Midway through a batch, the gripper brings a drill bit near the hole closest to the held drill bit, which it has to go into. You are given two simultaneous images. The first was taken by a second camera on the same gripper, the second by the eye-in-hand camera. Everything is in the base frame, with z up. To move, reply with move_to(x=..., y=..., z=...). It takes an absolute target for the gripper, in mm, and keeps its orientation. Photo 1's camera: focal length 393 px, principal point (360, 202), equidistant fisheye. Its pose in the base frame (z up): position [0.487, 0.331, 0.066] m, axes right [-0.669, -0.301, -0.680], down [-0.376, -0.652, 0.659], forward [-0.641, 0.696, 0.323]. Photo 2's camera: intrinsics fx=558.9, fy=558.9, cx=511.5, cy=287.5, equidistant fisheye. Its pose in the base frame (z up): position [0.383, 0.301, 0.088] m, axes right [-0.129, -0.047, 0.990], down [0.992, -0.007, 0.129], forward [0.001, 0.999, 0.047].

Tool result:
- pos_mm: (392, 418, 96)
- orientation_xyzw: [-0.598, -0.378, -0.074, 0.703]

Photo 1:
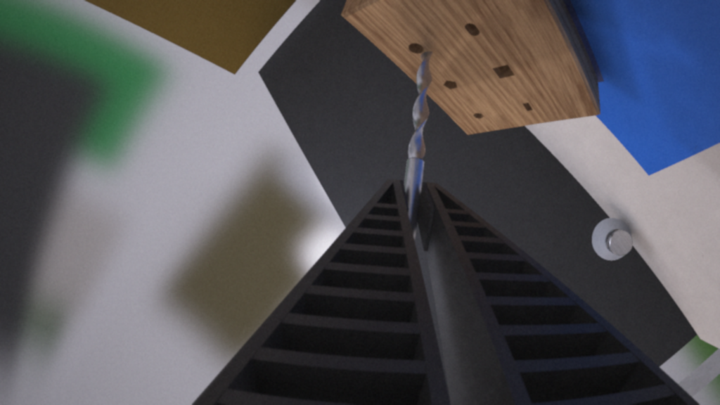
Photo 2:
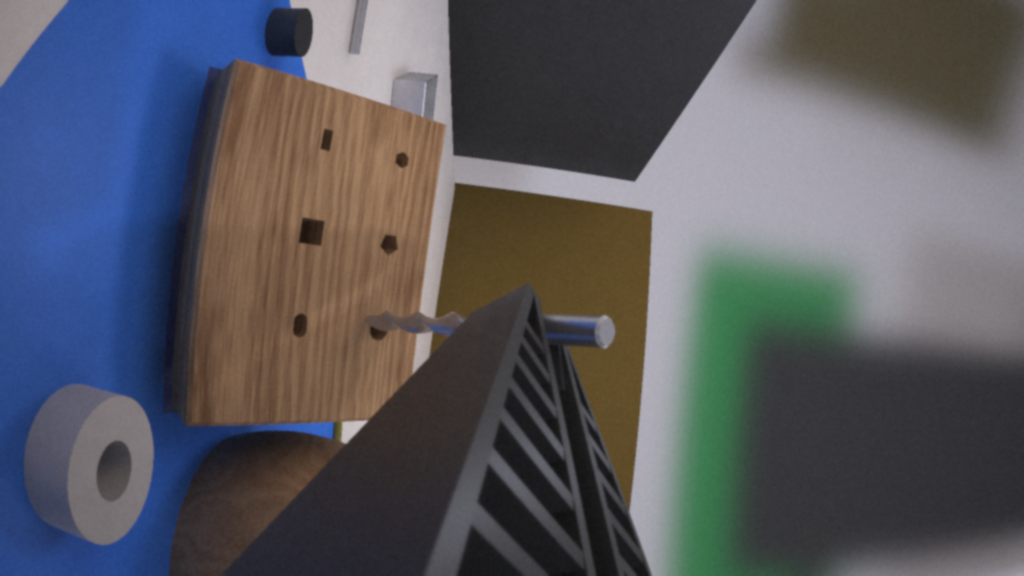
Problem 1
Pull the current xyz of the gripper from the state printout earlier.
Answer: (392, 418, 96)

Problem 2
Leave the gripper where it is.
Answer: move_to(x=392, y=418, z=96)

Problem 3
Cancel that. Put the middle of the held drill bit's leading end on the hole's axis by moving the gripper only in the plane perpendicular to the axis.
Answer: move_to(x=395, y=420, z=98)
